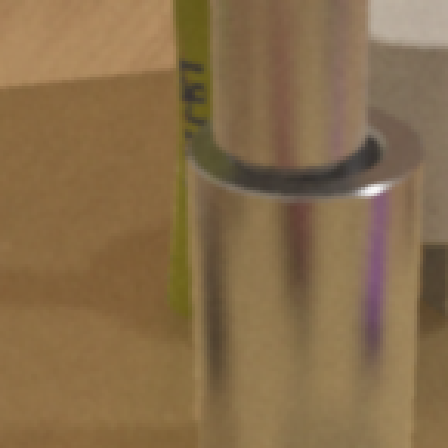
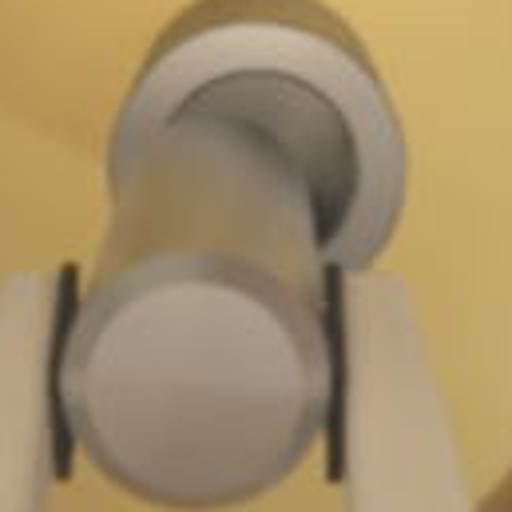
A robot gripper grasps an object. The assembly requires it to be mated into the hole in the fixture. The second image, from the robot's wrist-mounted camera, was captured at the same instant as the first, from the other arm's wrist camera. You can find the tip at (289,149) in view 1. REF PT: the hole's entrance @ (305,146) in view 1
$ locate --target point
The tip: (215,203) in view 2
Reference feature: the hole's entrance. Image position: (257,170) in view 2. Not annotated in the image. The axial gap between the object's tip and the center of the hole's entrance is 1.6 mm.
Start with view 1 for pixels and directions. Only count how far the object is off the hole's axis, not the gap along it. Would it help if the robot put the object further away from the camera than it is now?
Yes
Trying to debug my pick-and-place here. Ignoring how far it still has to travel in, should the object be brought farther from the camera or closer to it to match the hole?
Farther
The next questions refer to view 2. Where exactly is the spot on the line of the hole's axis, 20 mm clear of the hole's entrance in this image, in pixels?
(256,204)
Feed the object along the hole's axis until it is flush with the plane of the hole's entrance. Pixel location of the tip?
(215,201)
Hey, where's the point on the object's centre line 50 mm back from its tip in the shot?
(202,316)
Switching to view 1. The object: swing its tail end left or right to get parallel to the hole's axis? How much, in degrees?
0°
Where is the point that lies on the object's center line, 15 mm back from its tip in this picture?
(290,28)
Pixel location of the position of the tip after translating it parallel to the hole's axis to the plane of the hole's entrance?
(289,162)
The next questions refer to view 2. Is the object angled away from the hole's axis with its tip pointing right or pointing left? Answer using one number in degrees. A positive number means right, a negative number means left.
0
